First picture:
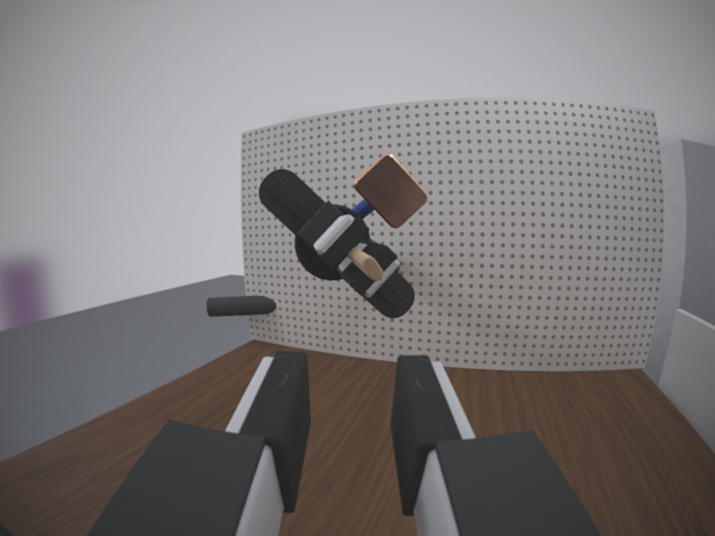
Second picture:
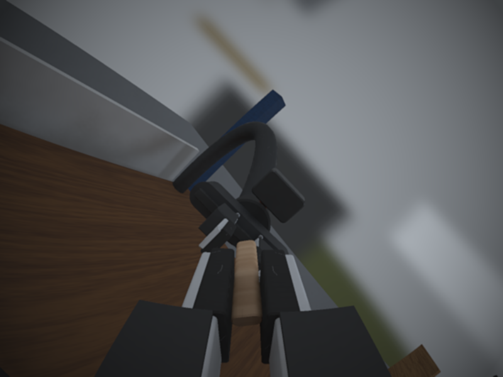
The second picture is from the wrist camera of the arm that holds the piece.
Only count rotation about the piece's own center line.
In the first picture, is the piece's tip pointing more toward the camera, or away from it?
toward
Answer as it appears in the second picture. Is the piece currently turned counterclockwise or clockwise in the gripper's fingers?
counterclockwise
